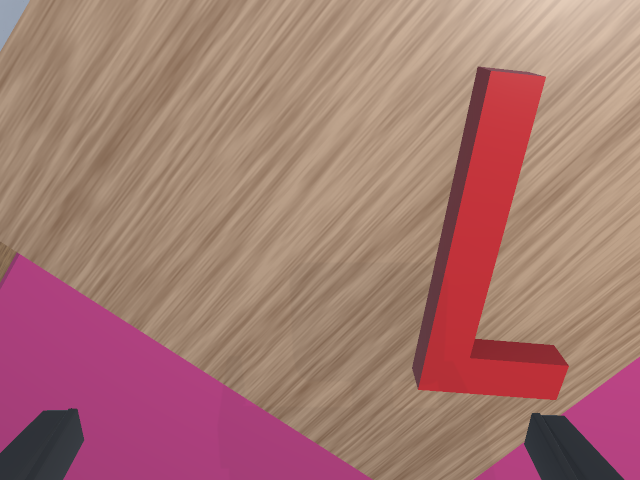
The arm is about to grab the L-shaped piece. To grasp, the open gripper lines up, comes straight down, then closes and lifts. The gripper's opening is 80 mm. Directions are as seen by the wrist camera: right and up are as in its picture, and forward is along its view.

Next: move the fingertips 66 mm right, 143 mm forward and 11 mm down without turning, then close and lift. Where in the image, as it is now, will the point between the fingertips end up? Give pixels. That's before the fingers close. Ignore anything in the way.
(458, 337)

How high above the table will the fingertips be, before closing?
26 mm

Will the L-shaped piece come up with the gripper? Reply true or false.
false

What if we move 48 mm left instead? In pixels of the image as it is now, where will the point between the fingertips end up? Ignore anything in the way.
(41, 425)

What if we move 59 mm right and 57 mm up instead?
(633, 107)

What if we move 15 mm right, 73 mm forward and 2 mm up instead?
(359, 338)

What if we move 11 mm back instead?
(304, 451)

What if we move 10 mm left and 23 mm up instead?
(252, 295)
